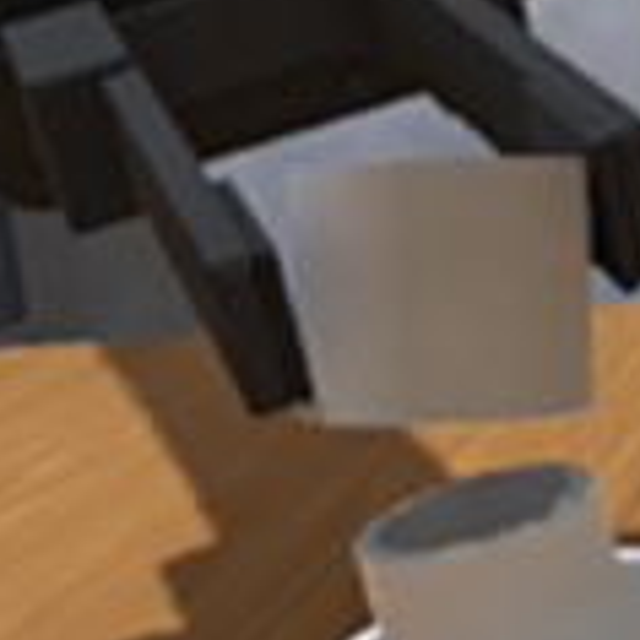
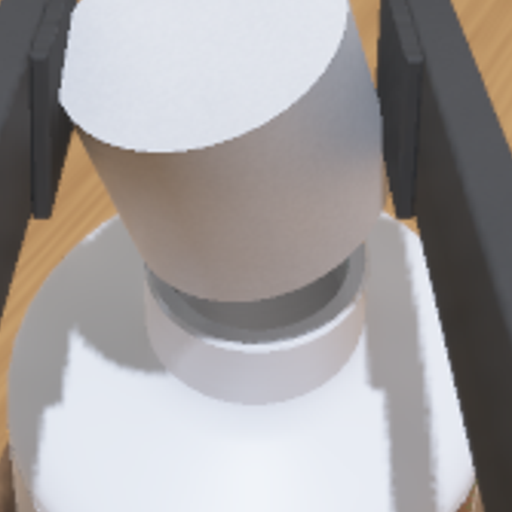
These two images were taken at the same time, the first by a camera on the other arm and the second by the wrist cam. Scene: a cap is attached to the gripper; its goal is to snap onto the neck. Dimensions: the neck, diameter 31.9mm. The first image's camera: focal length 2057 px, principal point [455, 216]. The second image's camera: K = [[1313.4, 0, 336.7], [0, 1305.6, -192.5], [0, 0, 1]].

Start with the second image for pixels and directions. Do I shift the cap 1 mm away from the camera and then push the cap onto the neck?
No. That move goes the wrong way. Swing the cap's back end 16° right and 7° away from the camera, pivoting on its leading end. Shift the cap 1 mm toward the camera. Then guide it straight on.
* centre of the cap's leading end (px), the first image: [446, 412]
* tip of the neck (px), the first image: [473, 508]
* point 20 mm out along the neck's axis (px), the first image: [428, 359]
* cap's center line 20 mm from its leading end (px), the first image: [439, 252]
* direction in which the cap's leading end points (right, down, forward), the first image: [0.04, 1.00, -0.02]
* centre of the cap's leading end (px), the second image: [260, 179]
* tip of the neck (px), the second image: [257, 252]
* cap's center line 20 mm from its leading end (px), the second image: [222, 85]
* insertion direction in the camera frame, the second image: [-0.06, 0.86, 0.50]
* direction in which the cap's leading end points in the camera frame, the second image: [0.21, 0.78, 0.59]
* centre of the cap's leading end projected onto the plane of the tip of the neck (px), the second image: [257, 245]
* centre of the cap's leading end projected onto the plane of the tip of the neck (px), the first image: [476, 509]
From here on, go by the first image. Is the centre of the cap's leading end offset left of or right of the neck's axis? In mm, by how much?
0 mm
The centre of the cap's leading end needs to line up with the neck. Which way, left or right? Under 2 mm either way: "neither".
neither
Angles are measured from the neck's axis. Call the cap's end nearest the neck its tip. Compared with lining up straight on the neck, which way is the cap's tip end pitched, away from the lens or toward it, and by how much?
Toward the lens, 9°
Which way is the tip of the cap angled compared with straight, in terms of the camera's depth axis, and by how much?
Toward the camera, 9°
